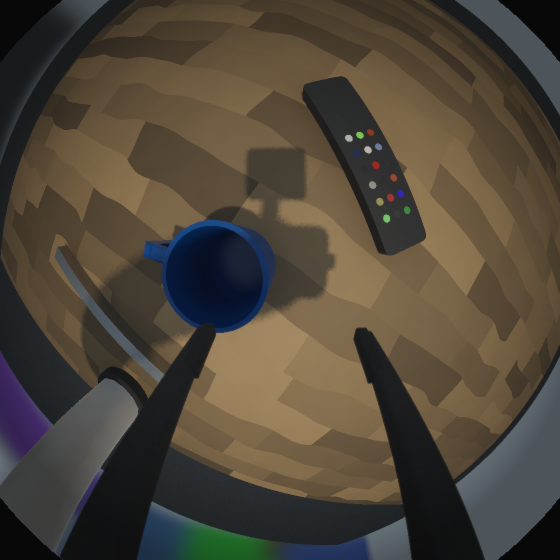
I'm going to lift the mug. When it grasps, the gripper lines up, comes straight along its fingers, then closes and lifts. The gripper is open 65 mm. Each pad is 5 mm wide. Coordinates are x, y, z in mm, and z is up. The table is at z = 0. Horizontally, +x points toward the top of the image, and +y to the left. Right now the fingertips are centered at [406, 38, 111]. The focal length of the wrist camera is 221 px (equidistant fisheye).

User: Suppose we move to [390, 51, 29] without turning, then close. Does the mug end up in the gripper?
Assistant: No.

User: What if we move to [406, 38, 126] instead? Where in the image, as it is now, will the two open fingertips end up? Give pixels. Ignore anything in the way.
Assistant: [205, 343] and [363, 347]

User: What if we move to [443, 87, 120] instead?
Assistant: [115, 256] and [242, 255]

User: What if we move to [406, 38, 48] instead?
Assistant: [241, 296] and [329, 298]

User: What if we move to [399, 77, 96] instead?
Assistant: [164, 326] and [273, 335]
